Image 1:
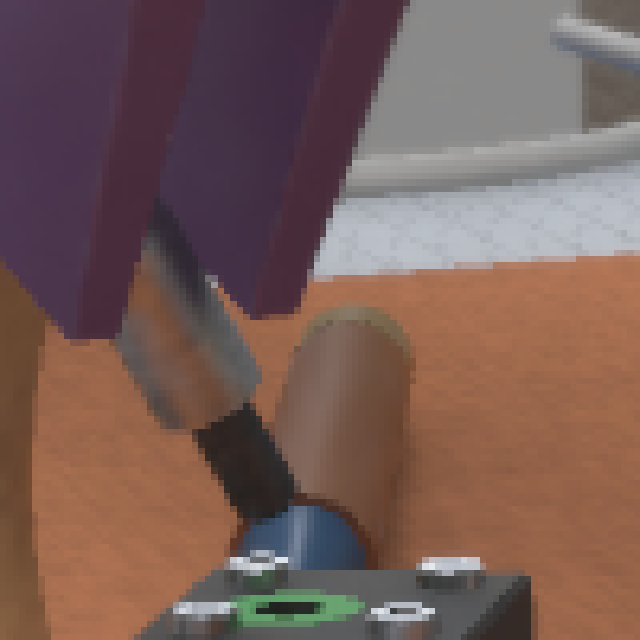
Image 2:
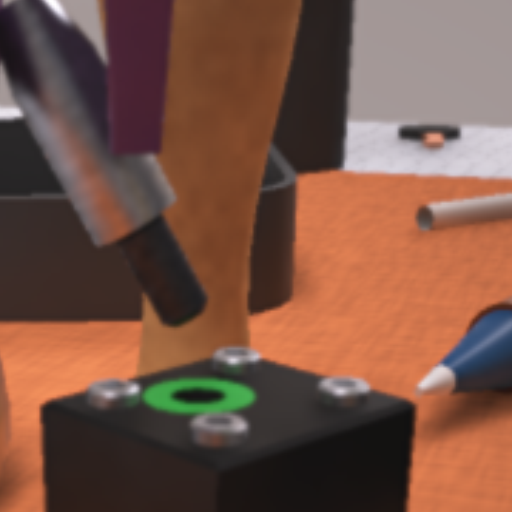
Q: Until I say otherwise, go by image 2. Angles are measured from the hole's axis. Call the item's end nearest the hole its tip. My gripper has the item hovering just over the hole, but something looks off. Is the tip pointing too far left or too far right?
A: Too far right.

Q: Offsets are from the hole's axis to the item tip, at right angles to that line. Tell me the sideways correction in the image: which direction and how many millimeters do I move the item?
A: Right, 1.1 mm

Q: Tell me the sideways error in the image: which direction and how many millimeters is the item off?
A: Left, 1.1 mm

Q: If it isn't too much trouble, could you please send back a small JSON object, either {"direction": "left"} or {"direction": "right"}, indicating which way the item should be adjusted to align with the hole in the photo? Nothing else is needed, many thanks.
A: {"direction": "right"}
